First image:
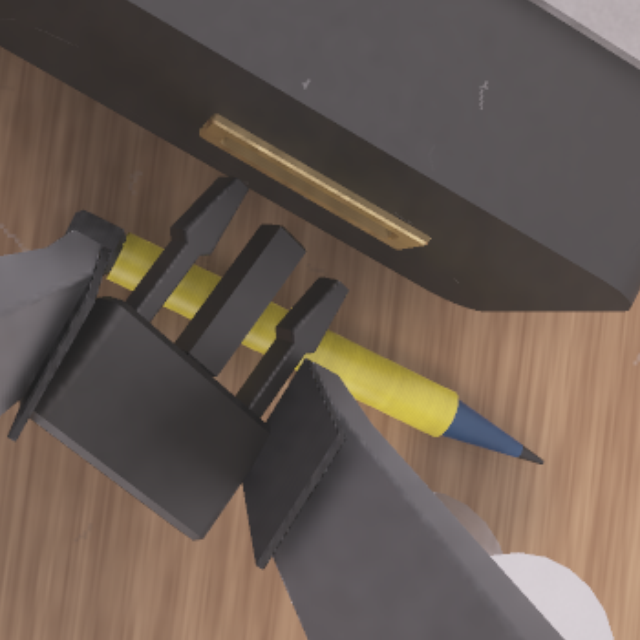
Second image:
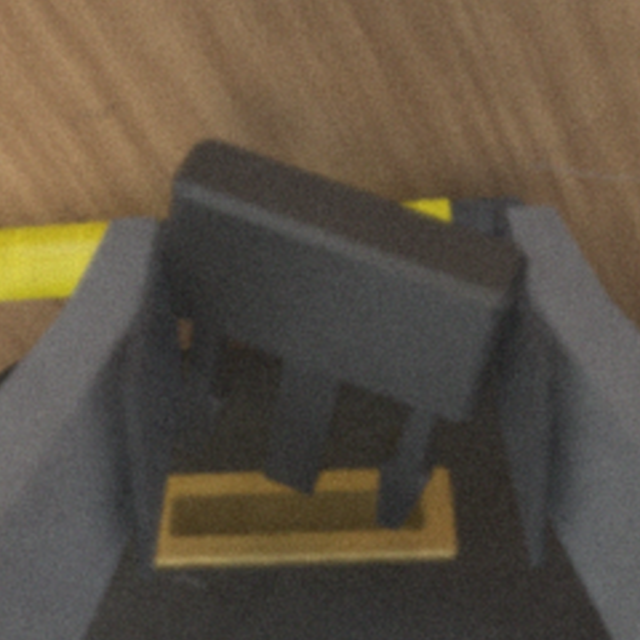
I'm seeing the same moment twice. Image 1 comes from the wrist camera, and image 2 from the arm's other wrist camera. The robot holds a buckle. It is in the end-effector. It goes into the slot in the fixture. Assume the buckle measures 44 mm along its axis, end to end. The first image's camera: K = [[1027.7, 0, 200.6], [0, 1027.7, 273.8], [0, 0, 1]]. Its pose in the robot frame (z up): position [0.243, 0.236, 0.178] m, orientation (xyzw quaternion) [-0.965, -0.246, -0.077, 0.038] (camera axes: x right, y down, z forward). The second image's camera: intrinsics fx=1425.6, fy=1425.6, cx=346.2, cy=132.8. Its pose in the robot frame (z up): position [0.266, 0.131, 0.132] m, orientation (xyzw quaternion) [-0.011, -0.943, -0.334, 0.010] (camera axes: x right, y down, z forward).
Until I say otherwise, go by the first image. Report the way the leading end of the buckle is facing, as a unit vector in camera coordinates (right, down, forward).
[0.58, -0.78, 0.22]

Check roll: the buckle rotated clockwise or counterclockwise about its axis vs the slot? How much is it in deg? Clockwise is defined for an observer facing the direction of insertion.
20° clockwise

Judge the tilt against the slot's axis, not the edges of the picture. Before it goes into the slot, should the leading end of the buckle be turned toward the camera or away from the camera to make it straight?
toward

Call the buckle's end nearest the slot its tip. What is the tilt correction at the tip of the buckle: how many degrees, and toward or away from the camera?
7° toward the camera

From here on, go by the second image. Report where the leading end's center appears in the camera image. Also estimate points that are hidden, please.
(295, 470)

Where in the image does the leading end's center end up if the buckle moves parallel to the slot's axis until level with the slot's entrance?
(297, 512)

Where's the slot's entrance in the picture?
(297, 512)

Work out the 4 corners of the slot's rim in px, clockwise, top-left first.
(170, 495), (424, 488), (428, 530), (166, 537)

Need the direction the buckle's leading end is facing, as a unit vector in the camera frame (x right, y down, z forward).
[-0.14, 0.71, 0.69]

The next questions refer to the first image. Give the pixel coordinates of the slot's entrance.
(309, 189)

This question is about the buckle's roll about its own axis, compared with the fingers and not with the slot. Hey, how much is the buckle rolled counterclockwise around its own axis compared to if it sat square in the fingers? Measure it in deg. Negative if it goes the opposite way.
-21

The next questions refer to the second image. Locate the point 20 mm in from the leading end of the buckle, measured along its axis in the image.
(317, 365)

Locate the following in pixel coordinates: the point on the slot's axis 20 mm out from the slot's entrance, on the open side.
(291, 400)

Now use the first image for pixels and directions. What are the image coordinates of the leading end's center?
(285, 235)

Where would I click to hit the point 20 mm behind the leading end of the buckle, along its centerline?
(208, 342)

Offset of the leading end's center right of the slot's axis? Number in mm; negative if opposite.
0

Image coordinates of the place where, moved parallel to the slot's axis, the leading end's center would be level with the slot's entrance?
(309, 189)
